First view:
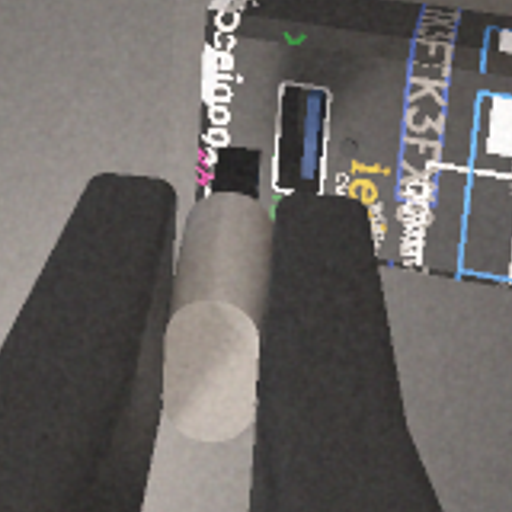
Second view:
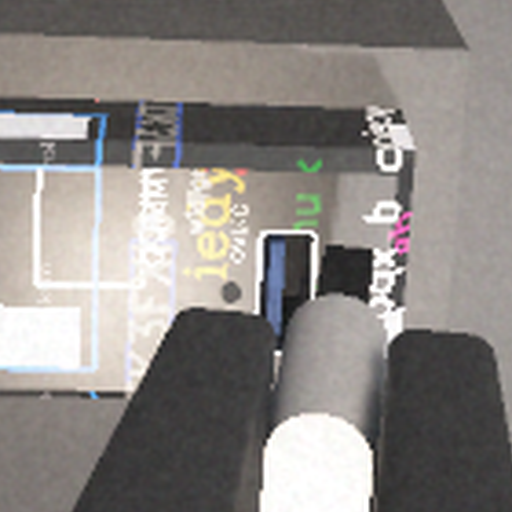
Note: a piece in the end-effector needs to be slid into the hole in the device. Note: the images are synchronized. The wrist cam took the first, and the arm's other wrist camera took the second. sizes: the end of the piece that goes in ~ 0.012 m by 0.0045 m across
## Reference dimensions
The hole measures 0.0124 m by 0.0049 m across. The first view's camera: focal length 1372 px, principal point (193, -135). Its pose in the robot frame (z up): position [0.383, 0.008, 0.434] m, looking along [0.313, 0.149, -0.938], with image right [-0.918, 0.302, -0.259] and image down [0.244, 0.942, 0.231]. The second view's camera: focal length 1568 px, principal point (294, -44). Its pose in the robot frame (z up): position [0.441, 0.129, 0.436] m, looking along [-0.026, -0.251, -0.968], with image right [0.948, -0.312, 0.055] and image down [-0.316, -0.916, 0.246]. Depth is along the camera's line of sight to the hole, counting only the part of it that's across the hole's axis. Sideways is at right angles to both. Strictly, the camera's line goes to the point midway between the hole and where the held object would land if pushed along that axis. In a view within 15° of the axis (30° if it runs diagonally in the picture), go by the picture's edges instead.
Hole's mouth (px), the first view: (301, 140)
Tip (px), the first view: (236, 199)
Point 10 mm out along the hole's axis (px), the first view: (283, 181)
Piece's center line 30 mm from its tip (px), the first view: (210, 371)
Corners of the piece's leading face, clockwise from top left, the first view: (218, 144), (262, 148), (254, 253), (211, 248)
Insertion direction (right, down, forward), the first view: [0.26, -0.23, 0.94]
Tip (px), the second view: (345, 306)
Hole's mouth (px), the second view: (285, 293)
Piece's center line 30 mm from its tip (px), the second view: (316, 496)
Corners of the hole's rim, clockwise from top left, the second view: (262, 232), (314, 234), (306, 351), (256, 350)
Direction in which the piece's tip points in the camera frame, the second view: [0.10, -0.24, 0.96]
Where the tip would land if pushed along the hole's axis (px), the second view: (337, 262)
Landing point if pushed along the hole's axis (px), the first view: (255, 160)
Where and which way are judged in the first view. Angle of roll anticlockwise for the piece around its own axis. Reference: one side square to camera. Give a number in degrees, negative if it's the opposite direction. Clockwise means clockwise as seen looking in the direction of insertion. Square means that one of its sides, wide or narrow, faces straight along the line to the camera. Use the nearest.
4.4
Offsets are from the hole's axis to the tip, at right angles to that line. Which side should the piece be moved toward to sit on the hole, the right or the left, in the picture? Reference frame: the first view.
right
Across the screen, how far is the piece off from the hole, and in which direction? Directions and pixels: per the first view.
3.5 mm to the left
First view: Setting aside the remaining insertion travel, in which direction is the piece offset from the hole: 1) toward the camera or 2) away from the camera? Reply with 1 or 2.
2
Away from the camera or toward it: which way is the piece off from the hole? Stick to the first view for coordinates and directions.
away
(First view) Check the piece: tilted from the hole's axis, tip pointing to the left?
Yes
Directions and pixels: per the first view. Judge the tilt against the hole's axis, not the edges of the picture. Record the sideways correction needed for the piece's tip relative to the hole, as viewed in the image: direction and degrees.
Right, 8.5°
